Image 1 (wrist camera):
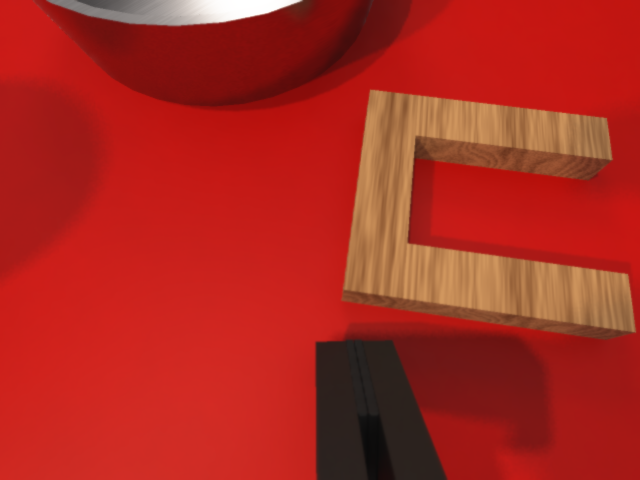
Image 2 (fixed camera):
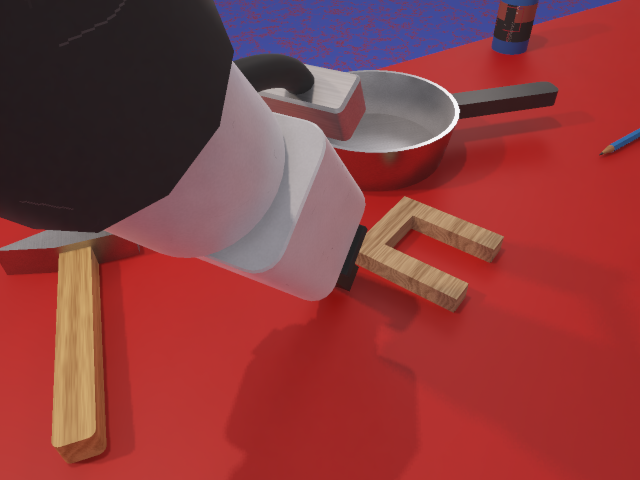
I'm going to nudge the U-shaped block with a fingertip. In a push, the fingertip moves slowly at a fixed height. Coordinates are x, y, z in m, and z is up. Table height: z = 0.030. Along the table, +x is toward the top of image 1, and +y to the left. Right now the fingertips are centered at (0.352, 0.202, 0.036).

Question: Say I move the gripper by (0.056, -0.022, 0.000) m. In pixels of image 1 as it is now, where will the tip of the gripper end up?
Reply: (414, 191)

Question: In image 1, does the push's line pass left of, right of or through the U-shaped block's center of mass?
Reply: Left of it

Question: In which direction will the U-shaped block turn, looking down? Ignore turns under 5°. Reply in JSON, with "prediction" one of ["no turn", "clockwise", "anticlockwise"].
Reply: {"prediction": "clockwise"}

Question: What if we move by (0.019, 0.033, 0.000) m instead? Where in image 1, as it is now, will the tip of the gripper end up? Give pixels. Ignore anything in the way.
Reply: (239, 299)

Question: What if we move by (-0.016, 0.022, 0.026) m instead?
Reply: (261, 436)

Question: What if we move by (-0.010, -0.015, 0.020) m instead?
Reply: (428, 402)
